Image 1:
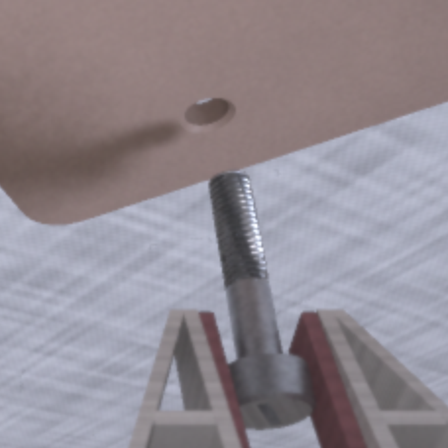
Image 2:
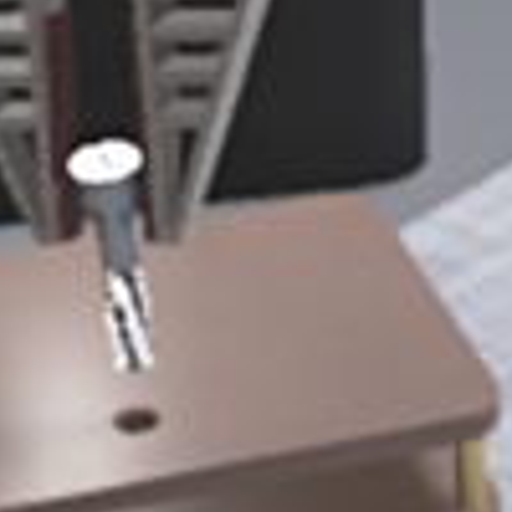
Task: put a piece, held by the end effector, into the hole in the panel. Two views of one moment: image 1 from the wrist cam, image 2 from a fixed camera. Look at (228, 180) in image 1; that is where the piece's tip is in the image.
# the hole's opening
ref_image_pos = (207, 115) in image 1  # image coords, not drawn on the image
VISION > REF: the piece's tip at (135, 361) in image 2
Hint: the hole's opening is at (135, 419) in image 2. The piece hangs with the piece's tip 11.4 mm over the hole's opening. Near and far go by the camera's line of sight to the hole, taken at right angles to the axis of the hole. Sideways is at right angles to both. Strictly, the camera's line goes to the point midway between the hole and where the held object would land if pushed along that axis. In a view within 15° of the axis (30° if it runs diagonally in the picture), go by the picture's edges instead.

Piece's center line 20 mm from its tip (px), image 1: (250, 304)
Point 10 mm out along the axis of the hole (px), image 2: (132, 366)
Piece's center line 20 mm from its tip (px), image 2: (118, 250)
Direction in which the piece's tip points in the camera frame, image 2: [0.13, 0.90, 0.41]
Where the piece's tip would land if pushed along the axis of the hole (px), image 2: (139, 422)
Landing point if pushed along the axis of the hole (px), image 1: (212, 117)
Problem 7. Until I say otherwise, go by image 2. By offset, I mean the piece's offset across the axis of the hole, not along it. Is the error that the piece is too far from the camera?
No
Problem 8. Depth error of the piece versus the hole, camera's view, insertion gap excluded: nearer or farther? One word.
nearer
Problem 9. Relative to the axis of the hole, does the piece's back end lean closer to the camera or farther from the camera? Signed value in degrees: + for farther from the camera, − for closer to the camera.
1
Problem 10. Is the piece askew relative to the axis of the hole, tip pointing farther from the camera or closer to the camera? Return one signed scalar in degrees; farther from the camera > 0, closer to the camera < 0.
-1
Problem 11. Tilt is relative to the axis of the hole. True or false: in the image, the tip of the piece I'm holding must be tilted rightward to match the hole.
False
